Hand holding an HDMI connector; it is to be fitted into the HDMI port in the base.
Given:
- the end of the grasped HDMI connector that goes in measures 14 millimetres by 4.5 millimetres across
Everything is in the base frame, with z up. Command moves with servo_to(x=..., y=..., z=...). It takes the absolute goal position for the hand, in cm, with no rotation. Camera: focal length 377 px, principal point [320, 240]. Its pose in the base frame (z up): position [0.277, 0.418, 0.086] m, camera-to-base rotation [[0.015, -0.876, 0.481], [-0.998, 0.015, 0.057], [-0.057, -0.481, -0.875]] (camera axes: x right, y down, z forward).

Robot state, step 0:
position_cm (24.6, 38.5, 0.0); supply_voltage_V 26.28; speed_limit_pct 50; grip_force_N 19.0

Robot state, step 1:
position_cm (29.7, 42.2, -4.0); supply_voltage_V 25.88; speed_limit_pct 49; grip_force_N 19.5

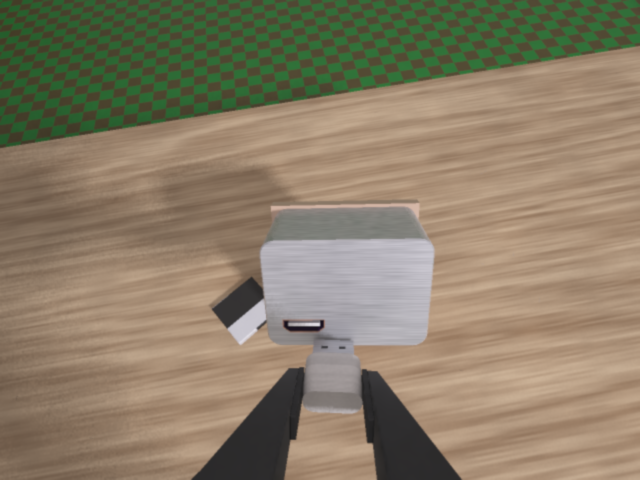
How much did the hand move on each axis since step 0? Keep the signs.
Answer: (5.1, 3.7, -4.0)
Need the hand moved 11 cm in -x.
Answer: servo_to(x=18.7, y=42.2, z=-4.0)
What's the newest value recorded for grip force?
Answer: 19.5 N
